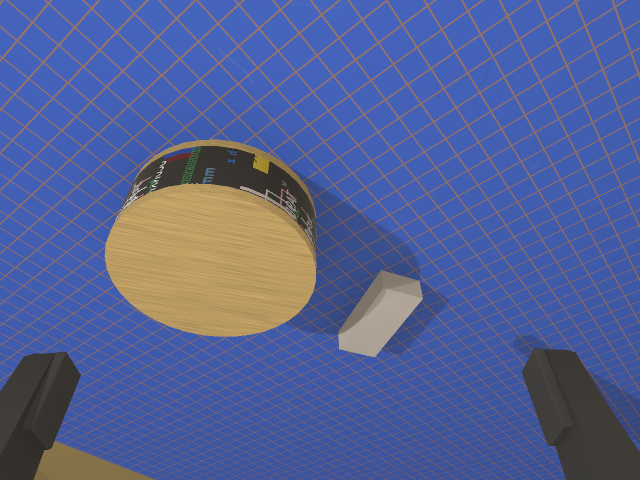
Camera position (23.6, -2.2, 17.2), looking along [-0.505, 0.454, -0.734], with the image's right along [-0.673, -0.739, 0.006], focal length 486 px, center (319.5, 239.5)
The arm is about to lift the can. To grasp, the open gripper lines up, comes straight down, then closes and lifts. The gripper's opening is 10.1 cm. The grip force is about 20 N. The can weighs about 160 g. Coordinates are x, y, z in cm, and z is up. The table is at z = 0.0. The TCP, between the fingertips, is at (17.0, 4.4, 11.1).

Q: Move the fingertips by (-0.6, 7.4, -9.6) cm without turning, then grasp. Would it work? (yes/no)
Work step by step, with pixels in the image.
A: Open fingertips: (81, 244) and (309, 243)
Their height above the table: 1.4 cm
Way in: a finger hits the can at (309, 283).
Answer: no
